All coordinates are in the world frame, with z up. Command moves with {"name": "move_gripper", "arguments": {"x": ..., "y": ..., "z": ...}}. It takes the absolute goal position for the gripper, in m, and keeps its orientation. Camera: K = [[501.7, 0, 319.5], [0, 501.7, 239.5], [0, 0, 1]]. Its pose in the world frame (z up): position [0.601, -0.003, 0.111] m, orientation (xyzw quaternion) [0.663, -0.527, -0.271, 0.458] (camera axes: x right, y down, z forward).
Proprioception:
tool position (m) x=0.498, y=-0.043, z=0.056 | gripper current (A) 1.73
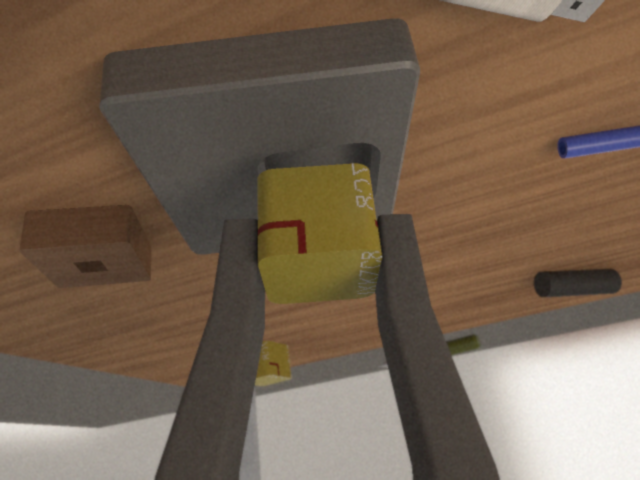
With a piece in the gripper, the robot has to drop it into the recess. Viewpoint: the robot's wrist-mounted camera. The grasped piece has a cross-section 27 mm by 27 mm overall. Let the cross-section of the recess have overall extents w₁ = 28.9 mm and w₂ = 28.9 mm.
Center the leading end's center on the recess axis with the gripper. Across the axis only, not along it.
{"name": "move_gripper", "arguments": {"x": 0.490, "y": -0.049, "z": 0.056}}
